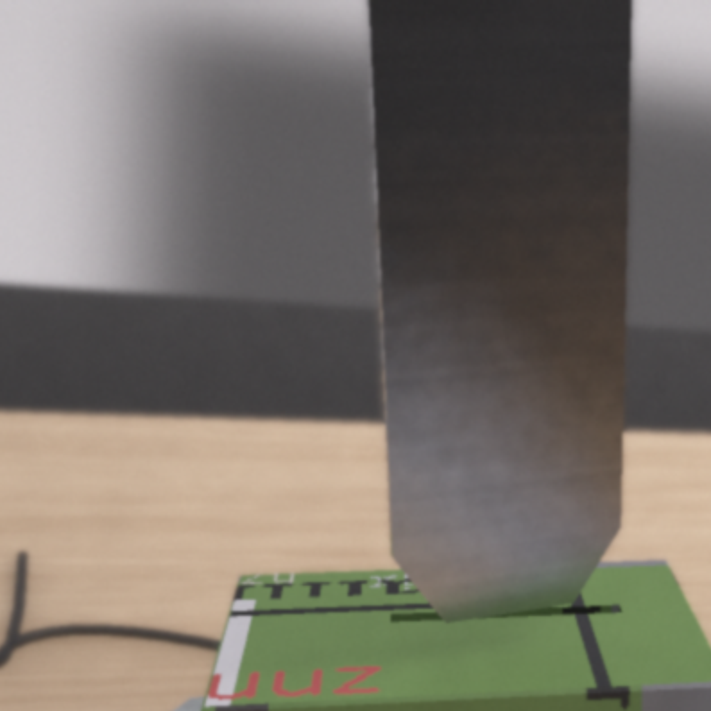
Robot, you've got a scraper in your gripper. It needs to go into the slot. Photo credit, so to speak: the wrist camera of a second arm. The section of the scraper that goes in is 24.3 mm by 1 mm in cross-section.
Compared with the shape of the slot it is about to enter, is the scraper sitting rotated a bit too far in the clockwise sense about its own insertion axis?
No

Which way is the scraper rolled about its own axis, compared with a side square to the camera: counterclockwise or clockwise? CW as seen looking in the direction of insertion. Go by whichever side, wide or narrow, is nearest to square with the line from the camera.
counterclockwise

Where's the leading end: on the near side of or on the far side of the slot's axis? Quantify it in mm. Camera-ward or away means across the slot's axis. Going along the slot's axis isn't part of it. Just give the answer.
7 mm to the near side

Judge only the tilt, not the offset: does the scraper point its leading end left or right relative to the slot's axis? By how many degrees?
1 degree right

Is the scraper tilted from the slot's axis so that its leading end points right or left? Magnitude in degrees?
1 degree right

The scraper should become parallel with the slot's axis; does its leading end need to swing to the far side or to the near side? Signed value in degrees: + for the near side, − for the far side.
1
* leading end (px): (510, 612)
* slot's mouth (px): (507, 613)
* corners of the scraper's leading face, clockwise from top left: (445, 621), (570, 601), (572, 603), (446, 623)
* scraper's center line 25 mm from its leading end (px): (507, 379)
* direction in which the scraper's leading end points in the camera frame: [-0.01, 0.94, 0.34]
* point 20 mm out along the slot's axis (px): (506, 439)
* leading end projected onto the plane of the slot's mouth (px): (510, 643)
